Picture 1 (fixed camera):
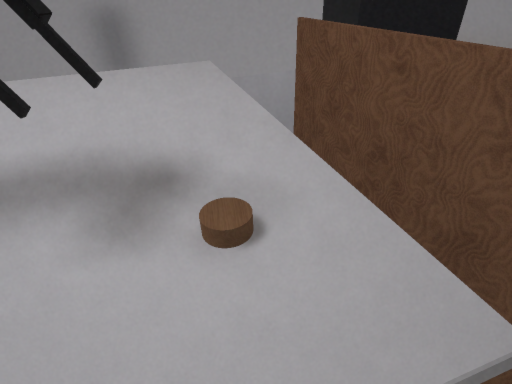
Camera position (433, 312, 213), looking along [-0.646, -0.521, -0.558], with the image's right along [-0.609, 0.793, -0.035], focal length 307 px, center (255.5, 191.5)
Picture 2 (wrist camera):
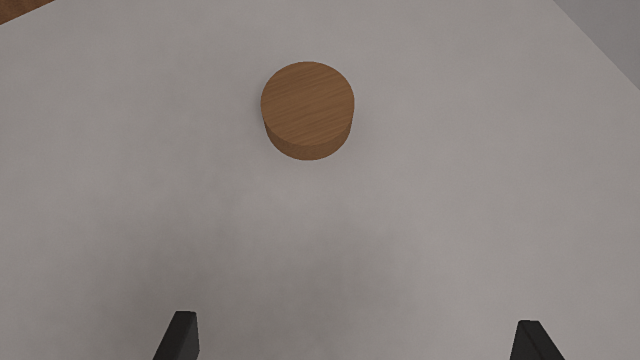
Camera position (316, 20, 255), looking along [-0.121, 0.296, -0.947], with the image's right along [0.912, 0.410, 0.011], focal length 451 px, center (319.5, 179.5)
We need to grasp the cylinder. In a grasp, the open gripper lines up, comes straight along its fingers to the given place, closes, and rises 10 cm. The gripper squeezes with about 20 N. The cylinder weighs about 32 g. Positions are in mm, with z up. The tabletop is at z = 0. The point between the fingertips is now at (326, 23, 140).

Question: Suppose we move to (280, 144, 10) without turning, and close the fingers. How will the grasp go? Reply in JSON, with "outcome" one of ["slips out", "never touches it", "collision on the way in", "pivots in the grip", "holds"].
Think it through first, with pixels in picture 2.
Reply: Open fingertips: (282, 107) and (407, 111)
Their height above the table: 10 mm
Way in: a finger hits the cylinder at (278, 126).
Answer: {"outcome": "collision on the way in"}

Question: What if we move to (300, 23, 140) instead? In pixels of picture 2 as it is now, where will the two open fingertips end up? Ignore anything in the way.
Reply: (108, 287) and (415, 296)

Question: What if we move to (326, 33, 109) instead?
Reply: (239, 299) and (481, 306)
